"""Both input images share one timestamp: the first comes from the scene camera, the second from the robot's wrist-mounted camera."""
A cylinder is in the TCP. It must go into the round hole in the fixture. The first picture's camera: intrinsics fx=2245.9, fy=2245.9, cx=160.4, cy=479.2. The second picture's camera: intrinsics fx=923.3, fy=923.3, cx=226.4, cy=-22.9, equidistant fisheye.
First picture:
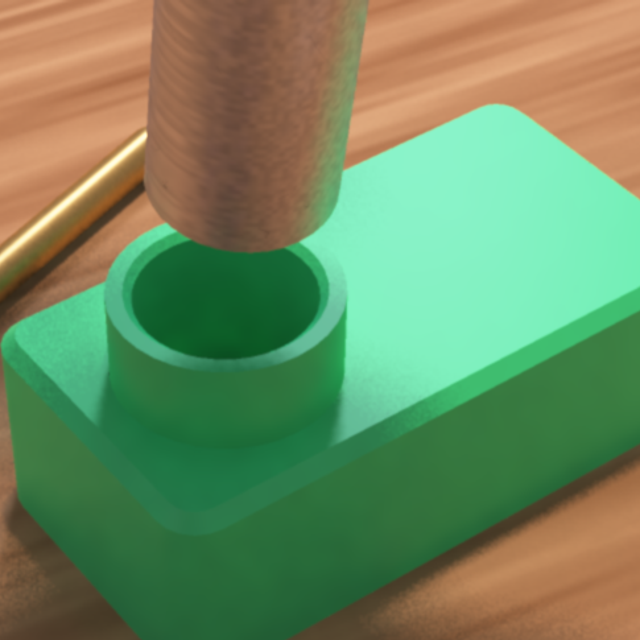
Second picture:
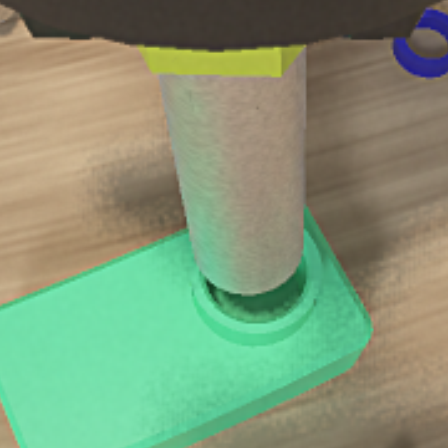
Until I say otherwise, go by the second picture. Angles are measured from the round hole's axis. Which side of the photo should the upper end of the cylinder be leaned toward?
The right.
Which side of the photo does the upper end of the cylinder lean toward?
The left.
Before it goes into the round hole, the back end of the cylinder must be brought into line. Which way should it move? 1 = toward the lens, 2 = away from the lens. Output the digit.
1
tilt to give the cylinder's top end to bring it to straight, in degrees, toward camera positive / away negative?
+7°
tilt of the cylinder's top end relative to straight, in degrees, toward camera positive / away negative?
-7°
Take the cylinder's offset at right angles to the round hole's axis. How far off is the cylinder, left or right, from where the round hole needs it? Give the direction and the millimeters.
2 mm left
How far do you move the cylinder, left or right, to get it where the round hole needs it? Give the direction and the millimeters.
2 mm right
